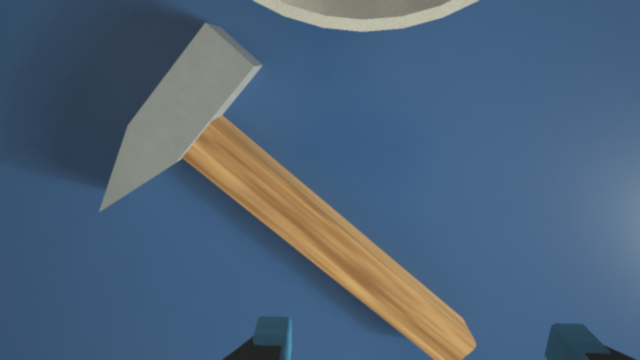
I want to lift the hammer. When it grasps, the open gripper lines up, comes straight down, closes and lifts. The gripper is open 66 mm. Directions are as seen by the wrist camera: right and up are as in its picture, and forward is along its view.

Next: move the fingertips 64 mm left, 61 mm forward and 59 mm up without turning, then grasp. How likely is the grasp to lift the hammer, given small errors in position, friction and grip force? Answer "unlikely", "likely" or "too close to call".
unlikely

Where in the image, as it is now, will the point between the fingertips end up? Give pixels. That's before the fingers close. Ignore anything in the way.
(227, 135)

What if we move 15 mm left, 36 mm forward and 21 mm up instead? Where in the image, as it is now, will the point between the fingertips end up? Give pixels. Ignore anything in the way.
(349, 235)

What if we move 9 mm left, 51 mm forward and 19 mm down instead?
(362, 333)

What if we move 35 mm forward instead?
(393, 296)

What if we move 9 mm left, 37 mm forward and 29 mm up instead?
(367, 212)

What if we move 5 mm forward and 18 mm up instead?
(414, 263)

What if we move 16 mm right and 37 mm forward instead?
(437, 295)
